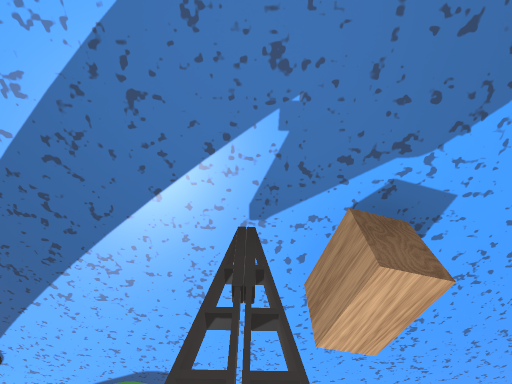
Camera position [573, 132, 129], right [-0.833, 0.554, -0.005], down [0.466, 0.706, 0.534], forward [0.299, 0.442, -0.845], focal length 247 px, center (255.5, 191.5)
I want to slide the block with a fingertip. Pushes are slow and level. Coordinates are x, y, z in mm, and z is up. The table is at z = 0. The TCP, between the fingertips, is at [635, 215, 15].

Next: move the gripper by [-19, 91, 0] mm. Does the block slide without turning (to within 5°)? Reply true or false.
false

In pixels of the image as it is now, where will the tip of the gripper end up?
[336, 301]

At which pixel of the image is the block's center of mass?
[362, 283]

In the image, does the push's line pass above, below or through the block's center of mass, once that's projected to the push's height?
Below it
